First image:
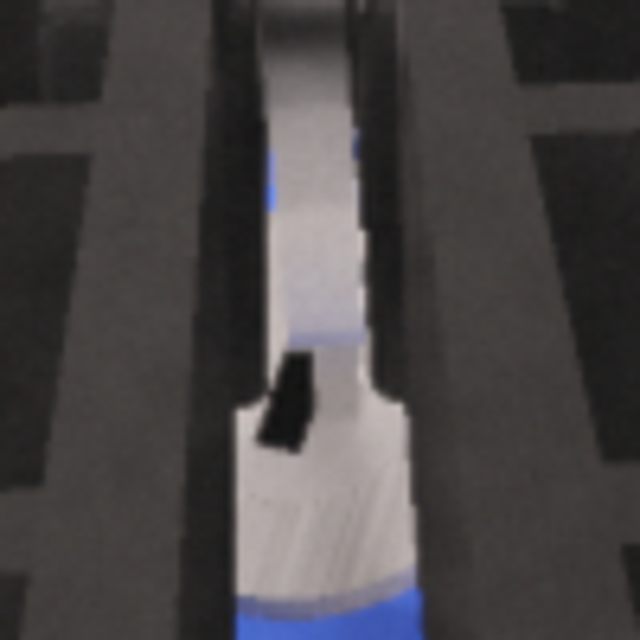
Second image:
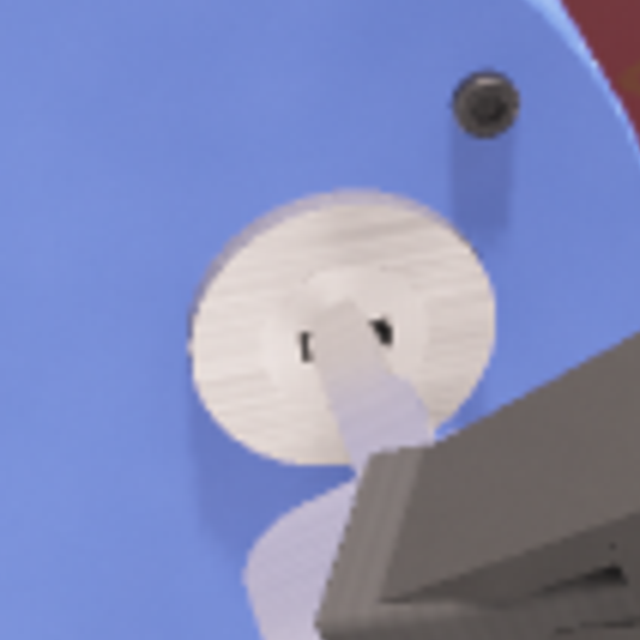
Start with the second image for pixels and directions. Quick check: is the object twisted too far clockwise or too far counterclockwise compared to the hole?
counterclockwise
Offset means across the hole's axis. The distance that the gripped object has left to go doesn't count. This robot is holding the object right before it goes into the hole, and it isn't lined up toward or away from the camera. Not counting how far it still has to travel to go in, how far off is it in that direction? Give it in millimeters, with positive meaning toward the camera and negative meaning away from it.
+2.3 mm
